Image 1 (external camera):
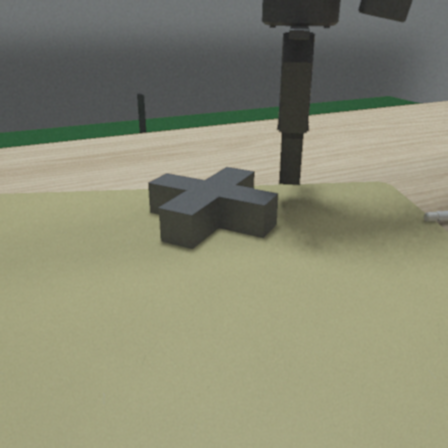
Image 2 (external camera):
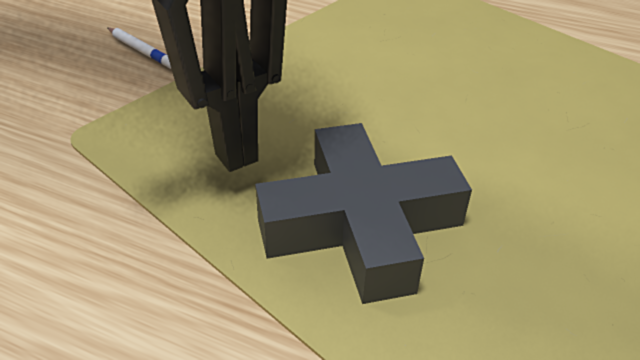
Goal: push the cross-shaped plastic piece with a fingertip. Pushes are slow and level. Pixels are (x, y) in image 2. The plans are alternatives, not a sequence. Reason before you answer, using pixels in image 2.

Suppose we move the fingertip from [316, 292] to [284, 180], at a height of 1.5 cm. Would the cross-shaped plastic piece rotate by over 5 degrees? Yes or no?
Center of mass: [362, 205]
Looking along the push, its line passes 3.7 cm left of the center of mass.
Pushing on the left turns it clockwise.
Answer: Yes

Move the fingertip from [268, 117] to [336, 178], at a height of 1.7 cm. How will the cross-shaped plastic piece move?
Center of mass: [362, 205]
The line of the push goes through the center of mass.
The fingertip meets that side 66° from head-on, so it slides along it, and the force ends up left of the center of mass.
That turns it clockwise.
Answer: It slides, and turns clockwise by about 10° (seen from above).
